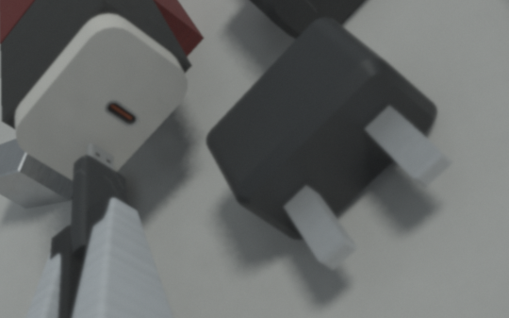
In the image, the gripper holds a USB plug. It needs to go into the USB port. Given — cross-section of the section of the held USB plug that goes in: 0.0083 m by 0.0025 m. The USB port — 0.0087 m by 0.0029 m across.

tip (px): (100, 151)
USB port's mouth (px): (122, 113)
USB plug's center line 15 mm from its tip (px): (99, 195)
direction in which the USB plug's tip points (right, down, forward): [0.02, -0.64, 0.77]
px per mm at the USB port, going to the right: 4.0
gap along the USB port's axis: 1.4 mm
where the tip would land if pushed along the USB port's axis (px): (99, 148)
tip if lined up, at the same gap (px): (122, 116)
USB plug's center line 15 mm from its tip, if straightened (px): (108, 185)
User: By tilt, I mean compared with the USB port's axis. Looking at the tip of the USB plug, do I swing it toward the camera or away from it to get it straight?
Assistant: Away
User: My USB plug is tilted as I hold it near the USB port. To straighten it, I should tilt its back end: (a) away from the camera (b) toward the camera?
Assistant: b
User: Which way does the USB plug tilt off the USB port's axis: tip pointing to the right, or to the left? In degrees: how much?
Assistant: right, 10°
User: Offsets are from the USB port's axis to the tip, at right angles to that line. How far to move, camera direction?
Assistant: 8.2 mm toward the camera.
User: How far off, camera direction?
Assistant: 8.2 mm too far from the camera.
